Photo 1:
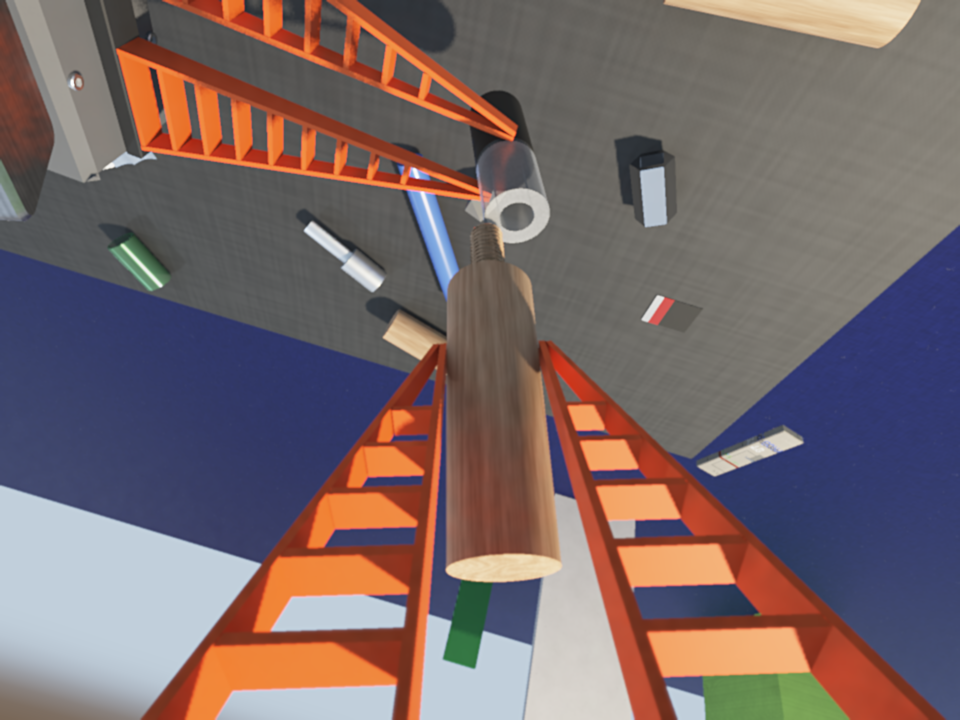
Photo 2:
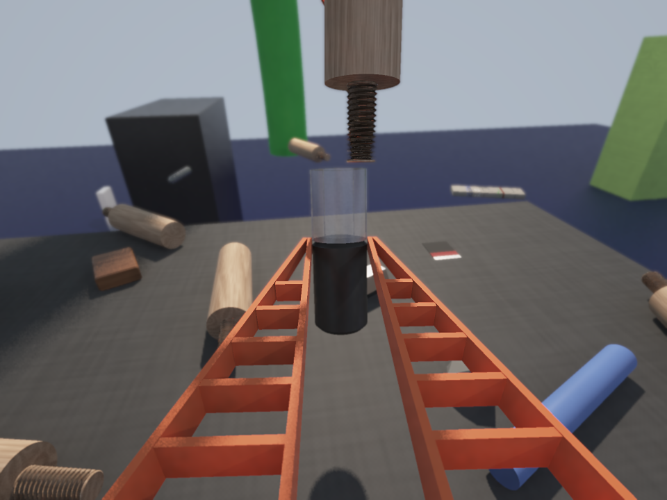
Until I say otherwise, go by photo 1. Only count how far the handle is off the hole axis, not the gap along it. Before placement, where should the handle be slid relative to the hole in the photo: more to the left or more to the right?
It should be slid more to the right.
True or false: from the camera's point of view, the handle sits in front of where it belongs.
False
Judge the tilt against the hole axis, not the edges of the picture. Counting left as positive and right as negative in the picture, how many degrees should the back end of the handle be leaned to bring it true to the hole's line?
-4°
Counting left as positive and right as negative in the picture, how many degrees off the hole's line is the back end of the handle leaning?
4°
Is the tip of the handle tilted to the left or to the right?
The tip is tilted to the right.
